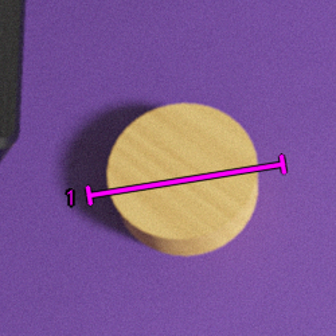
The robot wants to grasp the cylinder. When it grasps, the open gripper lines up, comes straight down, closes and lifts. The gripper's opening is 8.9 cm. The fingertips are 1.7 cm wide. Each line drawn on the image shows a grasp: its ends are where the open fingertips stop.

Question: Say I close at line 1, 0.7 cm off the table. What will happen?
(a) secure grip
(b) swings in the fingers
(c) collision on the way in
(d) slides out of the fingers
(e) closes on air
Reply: a
